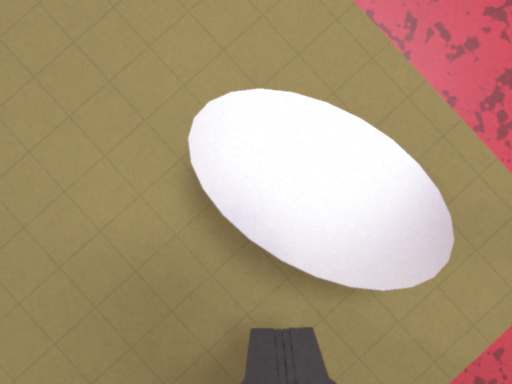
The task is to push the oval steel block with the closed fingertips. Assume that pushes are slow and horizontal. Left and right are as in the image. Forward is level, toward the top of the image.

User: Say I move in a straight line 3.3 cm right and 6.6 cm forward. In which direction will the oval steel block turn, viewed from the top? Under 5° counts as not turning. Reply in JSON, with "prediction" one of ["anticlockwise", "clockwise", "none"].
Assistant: {"prediction": "anticlockwise"}

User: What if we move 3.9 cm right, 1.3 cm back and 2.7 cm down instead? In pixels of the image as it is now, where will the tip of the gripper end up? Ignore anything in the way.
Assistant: [366, 351]

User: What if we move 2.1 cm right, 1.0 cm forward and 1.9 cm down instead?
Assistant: [328, 302]

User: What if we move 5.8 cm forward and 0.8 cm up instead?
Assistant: [282, 183]

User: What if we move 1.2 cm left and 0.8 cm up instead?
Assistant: [248, 352]

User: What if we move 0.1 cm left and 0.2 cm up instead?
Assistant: [279, 345]
